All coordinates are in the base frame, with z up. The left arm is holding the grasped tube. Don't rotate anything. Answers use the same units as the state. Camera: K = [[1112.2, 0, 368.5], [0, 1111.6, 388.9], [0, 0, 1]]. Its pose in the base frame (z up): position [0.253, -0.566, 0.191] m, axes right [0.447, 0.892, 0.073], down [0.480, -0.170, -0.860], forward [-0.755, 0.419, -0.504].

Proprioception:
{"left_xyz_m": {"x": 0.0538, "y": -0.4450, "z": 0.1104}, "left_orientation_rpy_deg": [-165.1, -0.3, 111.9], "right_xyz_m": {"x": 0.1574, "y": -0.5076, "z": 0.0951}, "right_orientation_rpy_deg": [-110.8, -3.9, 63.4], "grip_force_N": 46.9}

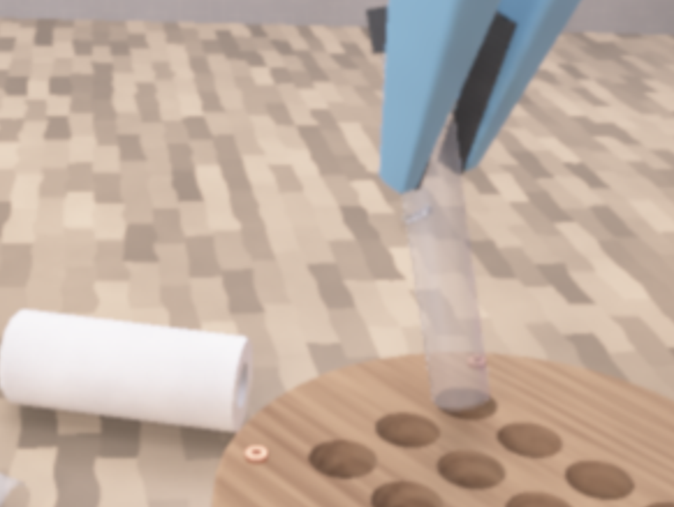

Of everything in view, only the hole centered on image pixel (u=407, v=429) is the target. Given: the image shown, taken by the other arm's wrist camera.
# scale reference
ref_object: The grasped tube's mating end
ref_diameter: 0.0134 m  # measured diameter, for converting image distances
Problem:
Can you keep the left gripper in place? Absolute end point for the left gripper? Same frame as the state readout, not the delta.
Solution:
{"x": 0.0538, "y": -0.4450, "z": 0.1104}
